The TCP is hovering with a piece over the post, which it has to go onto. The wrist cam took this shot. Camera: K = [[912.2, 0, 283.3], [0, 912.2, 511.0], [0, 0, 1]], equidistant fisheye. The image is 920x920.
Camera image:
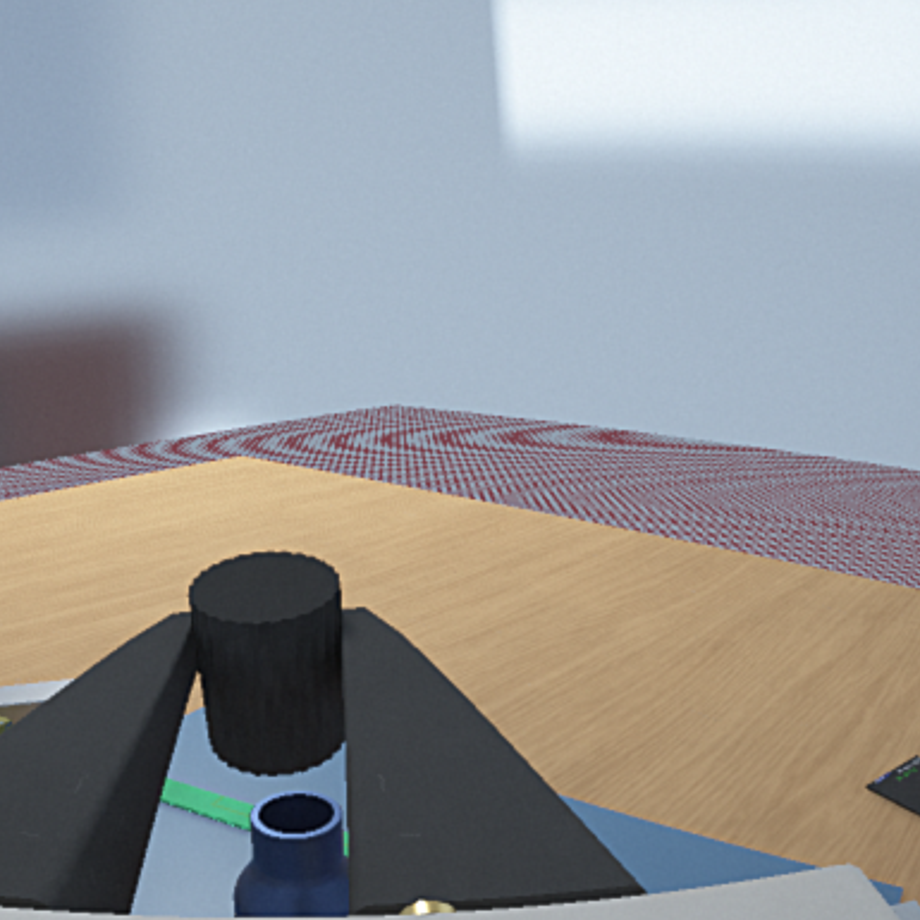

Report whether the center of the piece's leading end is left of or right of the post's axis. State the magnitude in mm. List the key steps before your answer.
Lower end at (278, 732), post at (296, 813)
Gap along the axis ≈ 20.5 mm
Pushed straight on, it lands at (284, 831)
Its miss has a component of 13.1 px left
Scale that way ≈ 5.46 px/mm
Offset = 13.1 / 5.46 = 2.4 mm
=> Left, 2.4 mm
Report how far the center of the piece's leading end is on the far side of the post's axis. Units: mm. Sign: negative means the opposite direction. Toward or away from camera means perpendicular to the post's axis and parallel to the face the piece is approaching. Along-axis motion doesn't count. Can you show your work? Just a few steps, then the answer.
Lower end at (278, 732), post at (296, 813)
Gap along the axis ≈ 20.5 mm
Pushed straight on, it lands at (284, 831)
Its miss has a component of 17.7 px toward the camera
Scale that way ≈ 2.92 px/mm
Offset = 17.7 / 2.92 = 6.1 mm
=> -6.1
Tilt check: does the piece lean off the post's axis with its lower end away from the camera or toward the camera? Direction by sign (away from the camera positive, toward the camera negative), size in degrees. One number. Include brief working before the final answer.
Lower end at (278, 732)
20 mm back along its center line: (268, 633)
If it were straight, that would be at (272, 623)
The difference has a component of 7.4 px toward the camera
At about 2.19 px/mm, that's 7.4 / 2.19 = 3.4 mm
Its tail end leans asin(3.4 / 20) = 10° that way, so its lower end points away from the camera
=> 10
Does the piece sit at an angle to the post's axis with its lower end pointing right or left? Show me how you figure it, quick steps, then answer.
Lower end at (278, 732)
20 mm back along its center line: (268, 633)
If it were straight, that would be at (272, 623)
The difference has a component of 3.9 px left
At about 6.2 px/mm, that's 3.9 / 6.2 = 0.6 mm
Its tail end leans asin(0.6 / 20) = 2° that way, so its lower end points right
=> Right
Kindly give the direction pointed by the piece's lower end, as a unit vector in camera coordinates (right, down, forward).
[0.07, 0.92, 0.40]
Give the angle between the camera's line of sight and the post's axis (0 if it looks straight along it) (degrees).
58°
